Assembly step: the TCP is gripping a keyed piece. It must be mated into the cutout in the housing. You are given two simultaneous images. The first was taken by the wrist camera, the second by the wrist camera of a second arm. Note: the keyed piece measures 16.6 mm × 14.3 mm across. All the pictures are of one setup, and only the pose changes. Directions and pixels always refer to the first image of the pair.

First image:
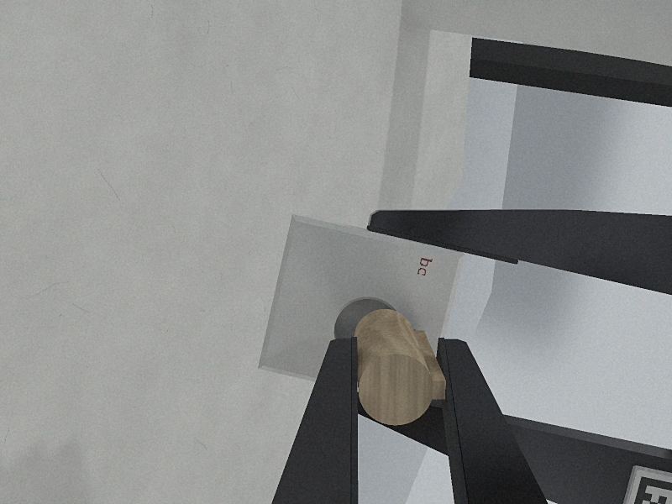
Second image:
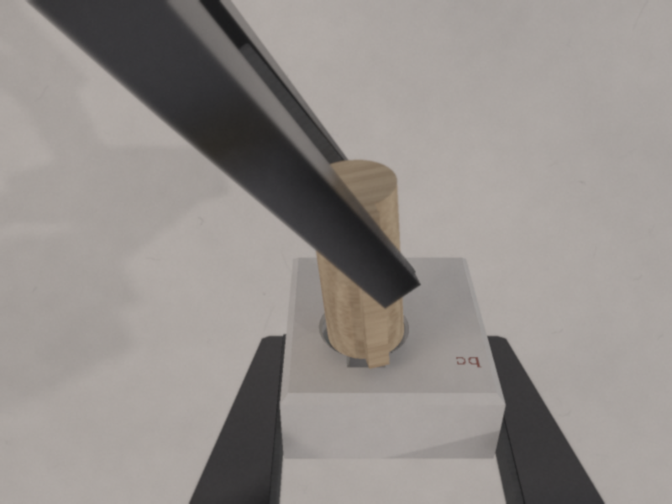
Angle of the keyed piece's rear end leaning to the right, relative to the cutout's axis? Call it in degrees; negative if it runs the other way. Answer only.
+1

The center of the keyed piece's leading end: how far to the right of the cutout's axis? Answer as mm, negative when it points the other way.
+4

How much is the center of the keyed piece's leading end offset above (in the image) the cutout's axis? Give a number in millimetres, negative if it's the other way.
-1

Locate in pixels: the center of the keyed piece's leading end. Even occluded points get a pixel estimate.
(384, 338)

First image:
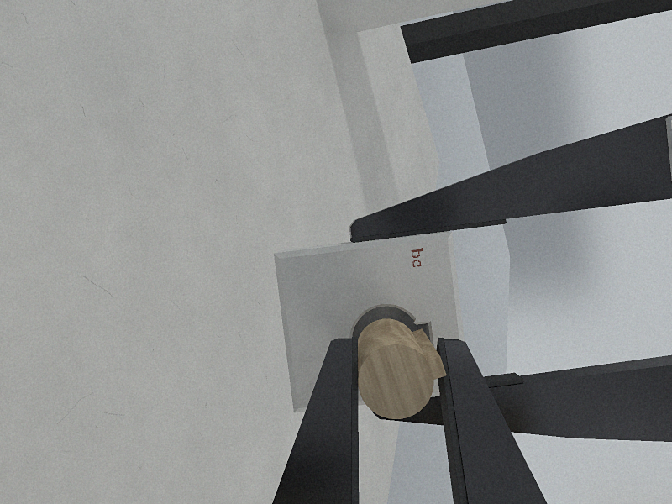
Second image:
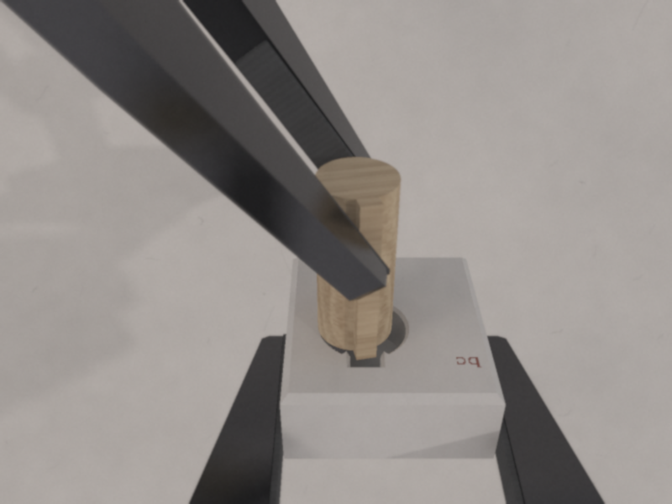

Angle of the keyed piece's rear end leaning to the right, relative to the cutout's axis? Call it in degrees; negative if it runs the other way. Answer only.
0

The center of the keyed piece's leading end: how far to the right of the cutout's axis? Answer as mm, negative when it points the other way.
0

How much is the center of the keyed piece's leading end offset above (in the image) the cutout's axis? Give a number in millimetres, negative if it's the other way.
-2

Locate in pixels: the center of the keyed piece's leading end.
(386, 348)

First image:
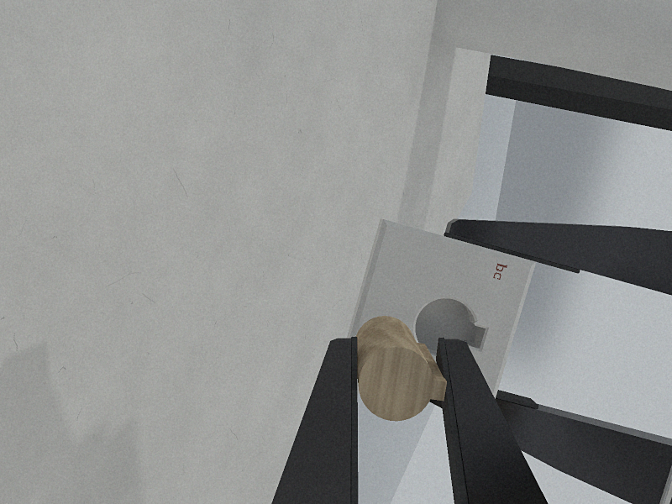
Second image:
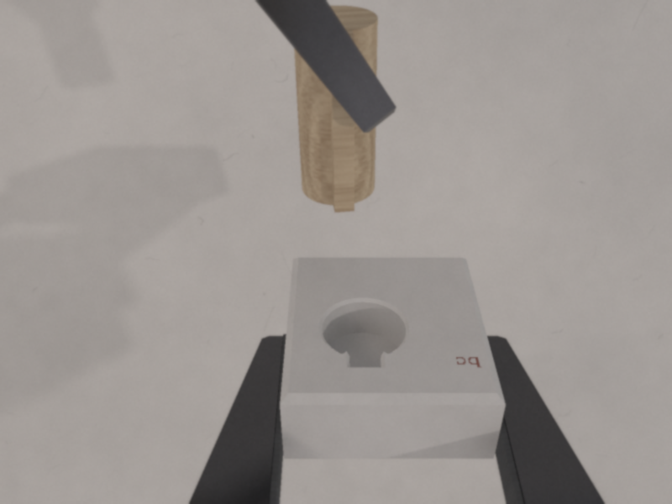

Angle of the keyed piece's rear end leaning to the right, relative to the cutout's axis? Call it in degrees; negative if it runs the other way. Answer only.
+1

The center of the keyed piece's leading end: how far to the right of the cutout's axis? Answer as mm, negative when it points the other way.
-18

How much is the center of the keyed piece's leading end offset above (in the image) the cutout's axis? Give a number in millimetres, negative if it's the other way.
0

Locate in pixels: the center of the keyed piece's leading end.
(384, 345)

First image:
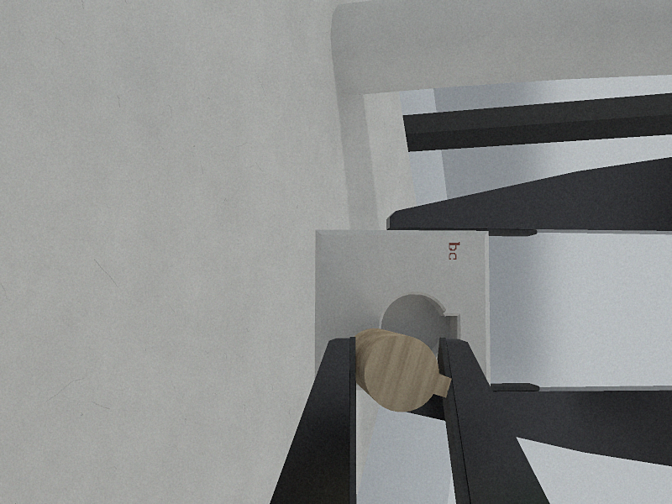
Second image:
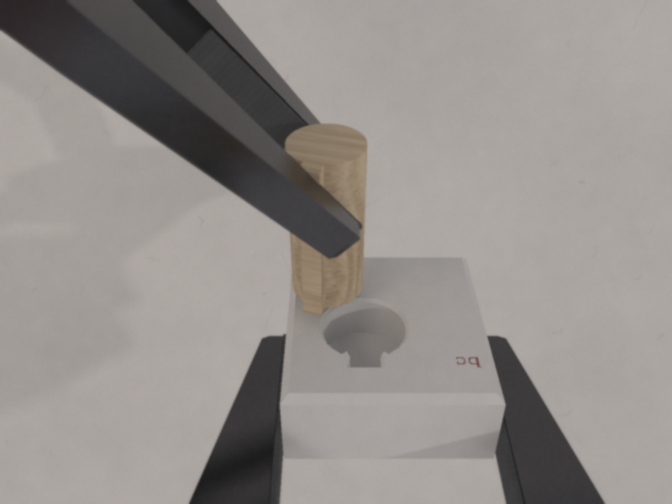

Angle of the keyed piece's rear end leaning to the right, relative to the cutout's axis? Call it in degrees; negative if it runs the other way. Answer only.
+4

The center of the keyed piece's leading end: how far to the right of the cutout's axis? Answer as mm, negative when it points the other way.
-10

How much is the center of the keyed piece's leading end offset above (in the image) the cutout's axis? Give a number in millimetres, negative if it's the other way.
-7

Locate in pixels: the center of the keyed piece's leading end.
(374, 358)

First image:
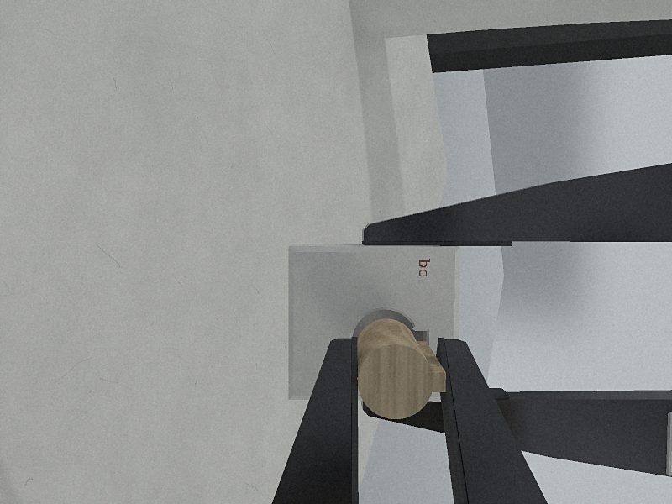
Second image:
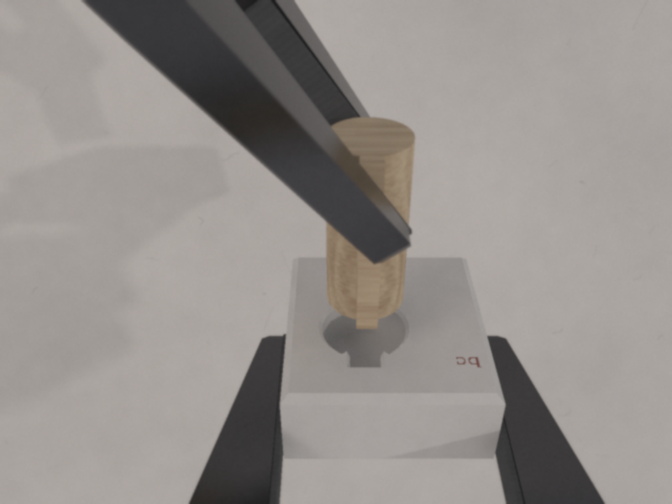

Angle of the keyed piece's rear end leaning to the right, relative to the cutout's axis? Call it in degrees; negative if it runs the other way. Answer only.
0

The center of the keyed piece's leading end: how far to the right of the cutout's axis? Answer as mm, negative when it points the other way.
0

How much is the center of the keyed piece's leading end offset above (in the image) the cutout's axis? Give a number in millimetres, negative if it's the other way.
0

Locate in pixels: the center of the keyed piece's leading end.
(386, 348)

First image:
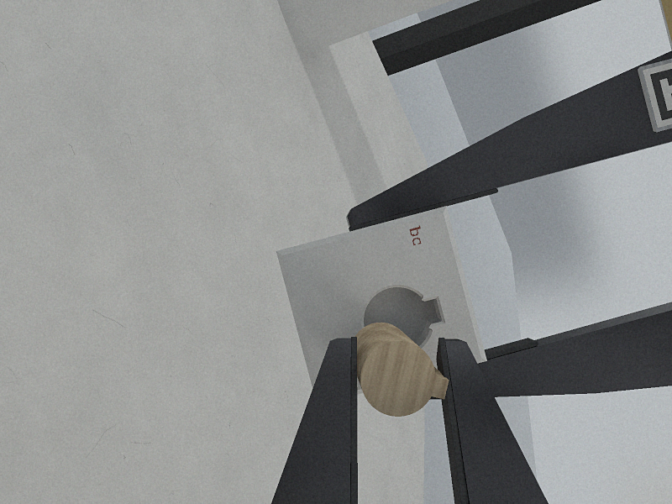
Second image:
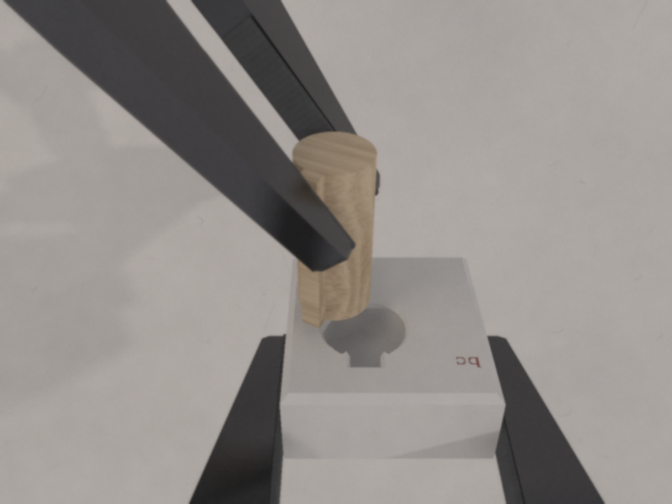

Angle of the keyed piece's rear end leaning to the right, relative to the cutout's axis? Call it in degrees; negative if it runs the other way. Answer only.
+3

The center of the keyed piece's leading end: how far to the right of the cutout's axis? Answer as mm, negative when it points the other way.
-4

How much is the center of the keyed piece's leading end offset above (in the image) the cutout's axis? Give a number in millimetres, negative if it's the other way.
-7

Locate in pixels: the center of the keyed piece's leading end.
(380, 352)
